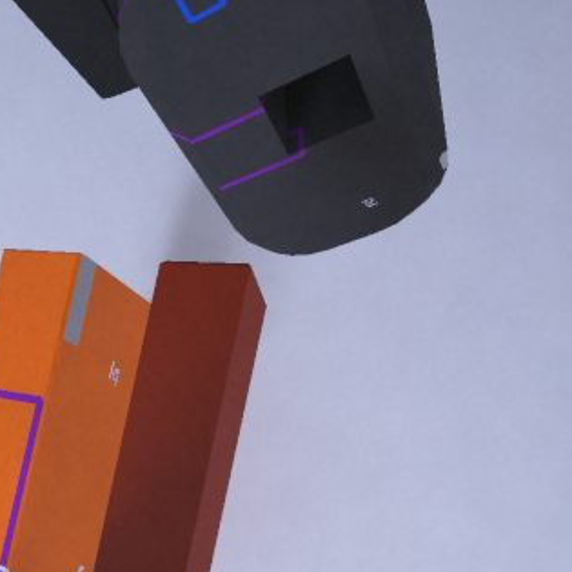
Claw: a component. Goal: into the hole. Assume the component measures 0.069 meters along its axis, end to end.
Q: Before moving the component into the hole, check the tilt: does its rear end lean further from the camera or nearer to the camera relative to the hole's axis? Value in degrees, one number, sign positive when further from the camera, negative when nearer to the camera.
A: 11

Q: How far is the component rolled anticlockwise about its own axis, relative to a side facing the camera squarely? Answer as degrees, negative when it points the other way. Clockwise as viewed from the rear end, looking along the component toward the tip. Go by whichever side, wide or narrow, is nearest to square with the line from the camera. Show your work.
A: Across its tip, its midline runs from (172, 279) to (260, 282)
Square to the camera, that would run from (171, 273) to (260, 288)
So it's rolled about 18° anticlockwise
Final answer: 18

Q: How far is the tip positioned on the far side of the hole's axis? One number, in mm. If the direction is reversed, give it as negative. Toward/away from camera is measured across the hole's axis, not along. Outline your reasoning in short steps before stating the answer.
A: Tip at (215, 280), hole at (317, 108)
Gap along the axis ≈ 19.0 mm
Pushed straight in, it lands at (208, 97)
Its miss has a component of 31.8 px nearer to the camera
Scale that way ≈ 8.78 px/mm
Offset = 31.8 / 8.78 = 3.6 mm
Final answer: -3.6

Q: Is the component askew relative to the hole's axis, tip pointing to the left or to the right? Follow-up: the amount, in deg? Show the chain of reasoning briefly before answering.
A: Tip at (215, 280)
20 mm back along its center line: (165, 513)
If it were straight, that would be at (224, 502)
The difference has a component of 63.9 px to the left
At about 12.52 px/mm, that's 63.9 / 12.52 = 5.1 mm
Its rear end leans asin(5.1 / 20) = 15° that way, so its tip points to the right
Final answer: right, 15°

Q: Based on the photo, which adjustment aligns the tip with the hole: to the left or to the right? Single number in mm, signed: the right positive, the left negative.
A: 9.4

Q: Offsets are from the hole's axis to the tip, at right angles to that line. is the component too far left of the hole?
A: yes

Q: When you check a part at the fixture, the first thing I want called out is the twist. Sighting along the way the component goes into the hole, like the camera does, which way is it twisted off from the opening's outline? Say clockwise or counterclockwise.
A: clockwise

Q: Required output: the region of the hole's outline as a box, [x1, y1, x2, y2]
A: [257, 54, 375, 155]
